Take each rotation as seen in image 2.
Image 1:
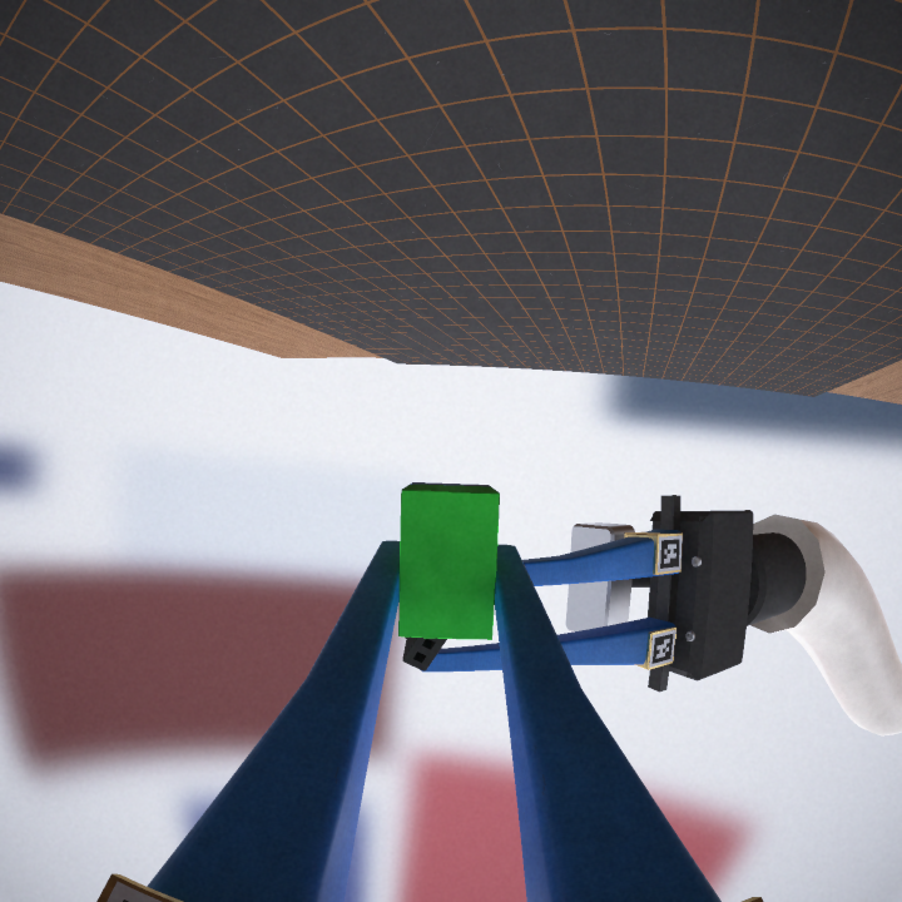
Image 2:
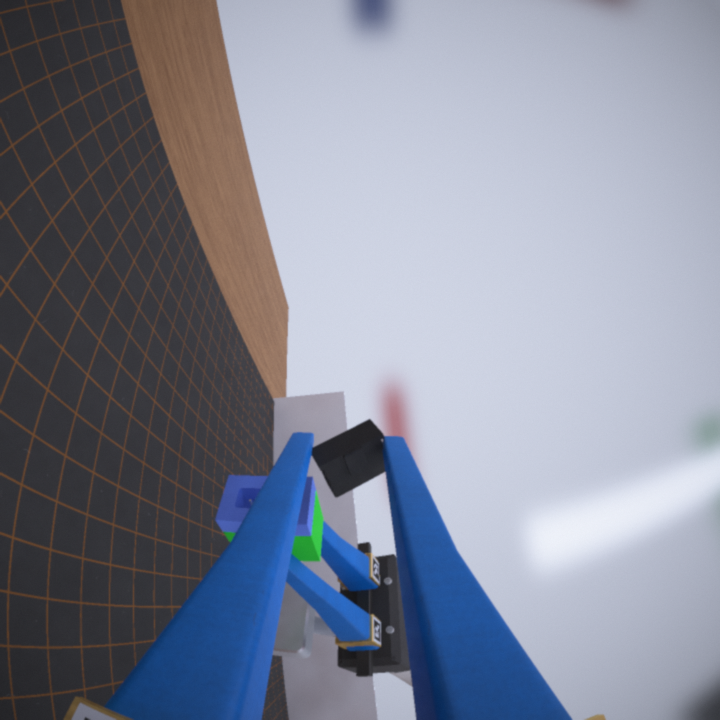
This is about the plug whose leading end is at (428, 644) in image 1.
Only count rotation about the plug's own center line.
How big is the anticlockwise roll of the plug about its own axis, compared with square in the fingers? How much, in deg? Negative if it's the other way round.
27
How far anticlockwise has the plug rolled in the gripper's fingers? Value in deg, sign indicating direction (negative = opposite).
27
